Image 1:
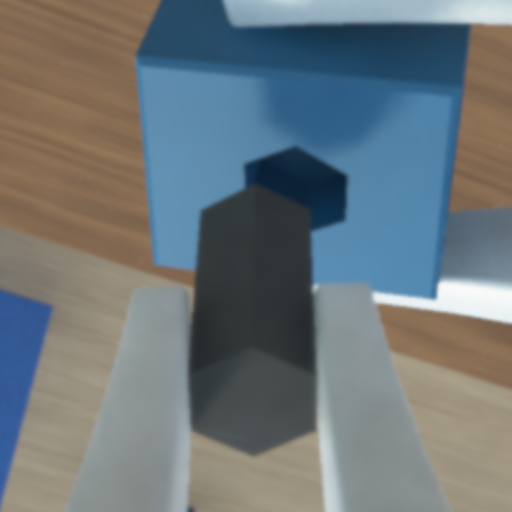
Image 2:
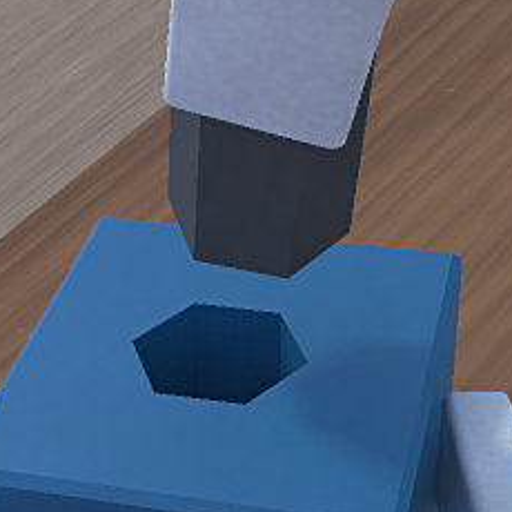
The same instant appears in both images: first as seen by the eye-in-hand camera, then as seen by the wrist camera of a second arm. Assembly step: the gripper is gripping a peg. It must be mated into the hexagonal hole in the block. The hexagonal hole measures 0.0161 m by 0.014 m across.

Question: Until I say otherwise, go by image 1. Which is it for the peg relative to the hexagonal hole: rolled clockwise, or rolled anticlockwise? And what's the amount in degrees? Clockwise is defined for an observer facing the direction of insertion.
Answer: anticlockwise, 1°
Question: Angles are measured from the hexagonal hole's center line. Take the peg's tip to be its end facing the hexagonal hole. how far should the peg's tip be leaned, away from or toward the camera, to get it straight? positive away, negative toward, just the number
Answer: -9°
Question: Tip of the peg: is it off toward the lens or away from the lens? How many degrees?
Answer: Away from the lens, 9°
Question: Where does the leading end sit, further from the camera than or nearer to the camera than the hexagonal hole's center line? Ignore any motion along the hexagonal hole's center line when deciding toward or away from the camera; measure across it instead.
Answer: nearer
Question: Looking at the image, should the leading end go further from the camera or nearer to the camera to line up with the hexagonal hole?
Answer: further
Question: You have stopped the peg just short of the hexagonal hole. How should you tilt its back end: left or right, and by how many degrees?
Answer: Left, 9°
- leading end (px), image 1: (255, 235)
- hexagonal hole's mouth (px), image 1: (295, 192)
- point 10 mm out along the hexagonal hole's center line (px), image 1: (282, 242)
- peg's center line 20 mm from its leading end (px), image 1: (253, 338)
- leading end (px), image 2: (258, 214)
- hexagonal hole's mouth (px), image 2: (219, 351)
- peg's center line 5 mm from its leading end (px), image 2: (262, 170)
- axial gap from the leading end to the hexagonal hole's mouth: 12.7 mm
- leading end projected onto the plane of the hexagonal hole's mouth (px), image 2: (259, 337)
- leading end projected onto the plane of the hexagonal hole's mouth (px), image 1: (273, 172)
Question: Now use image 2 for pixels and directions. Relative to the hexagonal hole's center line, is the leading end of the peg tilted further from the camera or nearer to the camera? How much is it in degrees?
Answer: further, 12°
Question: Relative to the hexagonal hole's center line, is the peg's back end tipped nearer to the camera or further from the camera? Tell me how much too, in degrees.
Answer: nearer, 12°
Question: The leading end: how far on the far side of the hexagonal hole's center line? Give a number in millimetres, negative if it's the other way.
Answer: 2.1
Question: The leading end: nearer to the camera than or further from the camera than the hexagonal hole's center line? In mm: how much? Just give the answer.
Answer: further, 2.1 mm
